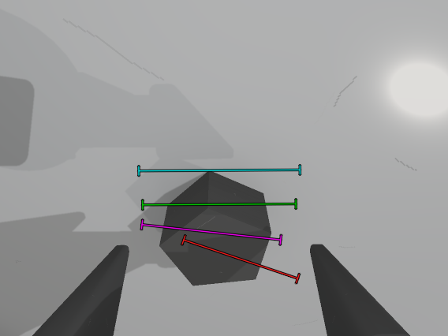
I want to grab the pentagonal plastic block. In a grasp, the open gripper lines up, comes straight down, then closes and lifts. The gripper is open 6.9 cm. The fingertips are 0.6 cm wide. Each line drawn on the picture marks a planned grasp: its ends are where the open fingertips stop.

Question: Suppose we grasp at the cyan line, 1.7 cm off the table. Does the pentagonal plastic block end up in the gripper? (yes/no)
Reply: no
